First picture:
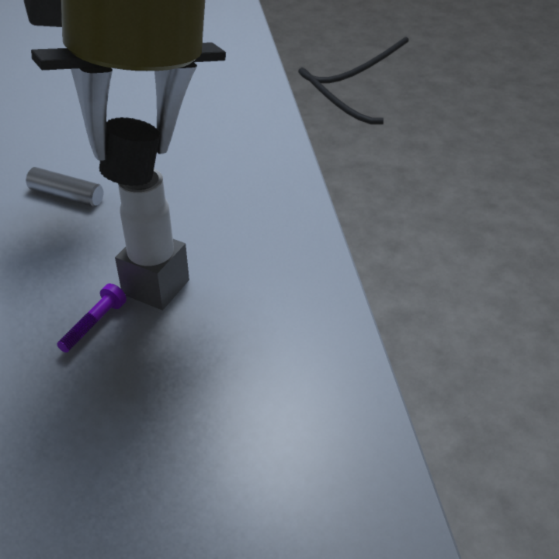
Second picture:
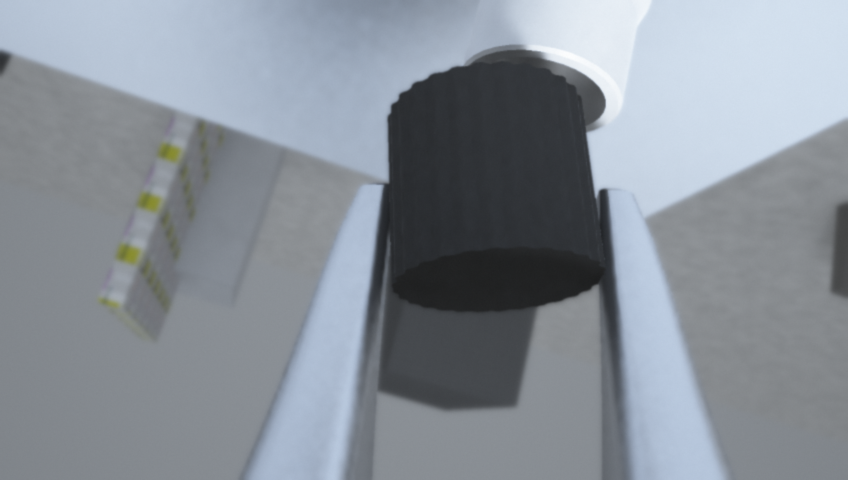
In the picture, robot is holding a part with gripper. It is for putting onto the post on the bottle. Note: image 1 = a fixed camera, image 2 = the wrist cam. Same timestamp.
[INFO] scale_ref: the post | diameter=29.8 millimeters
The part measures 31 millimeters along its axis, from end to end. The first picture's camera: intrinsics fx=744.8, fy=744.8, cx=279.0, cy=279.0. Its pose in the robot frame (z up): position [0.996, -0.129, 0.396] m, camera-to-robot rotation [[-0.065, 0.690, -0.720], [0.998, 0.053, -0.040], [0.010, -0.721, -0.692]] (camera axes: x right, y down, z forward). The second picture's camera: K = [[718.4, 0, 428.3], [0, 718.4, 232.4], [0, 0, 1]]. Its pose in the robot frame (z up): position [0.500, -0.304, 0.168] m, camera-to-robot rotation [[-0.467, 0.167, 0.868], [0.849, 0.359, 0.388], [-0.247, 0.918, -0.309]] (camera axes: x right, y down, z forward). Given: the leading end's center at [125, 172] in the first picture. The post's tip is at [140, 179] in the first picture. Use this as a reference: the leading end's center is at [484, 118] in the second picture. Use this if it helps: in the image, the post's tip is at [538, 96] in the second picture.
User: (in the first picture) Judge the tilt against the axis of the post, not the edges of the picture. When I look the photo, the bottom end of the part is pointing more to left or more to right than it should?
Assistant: left

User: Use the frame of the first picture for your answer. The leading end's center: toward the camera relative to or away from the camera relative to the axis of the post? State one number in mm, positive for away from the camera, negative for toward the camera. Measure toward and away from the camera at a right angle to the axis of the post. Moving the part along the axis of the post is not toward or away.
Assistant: -1.0

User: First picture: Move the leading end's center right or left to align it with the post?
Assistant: Right

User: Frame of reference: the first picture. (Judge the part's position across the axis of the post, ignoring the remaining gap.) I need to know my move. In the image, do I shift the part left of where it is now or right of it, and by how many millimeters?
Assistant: Right of it, 8.5 mm

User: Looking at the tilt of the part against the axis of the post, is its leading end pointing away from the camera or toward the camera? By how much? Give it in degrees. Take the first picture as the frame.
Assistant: Toward, 6.7°

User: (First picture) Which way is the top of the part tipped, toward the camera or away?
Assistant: away
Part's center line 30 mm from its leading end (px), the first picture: [132, 130]
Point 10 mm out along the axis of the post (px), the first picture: [138, 166]
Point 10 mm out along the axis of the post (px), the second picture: [526, 144]
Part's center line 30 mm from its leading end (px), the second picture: [497, 278]
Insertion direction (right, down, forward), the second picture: [0.25, -0.92, 0.31]
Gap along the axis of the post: 7.2 mm
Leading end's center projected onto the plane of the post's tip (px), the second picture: [492, 84]
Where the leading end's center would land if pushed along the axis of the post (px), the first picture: [127, 181]

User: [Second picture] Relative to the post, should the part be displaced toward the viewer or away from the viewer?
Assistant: Away from the viewer

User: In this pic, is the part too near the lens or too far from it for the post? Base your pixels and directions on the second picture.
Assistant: Too near
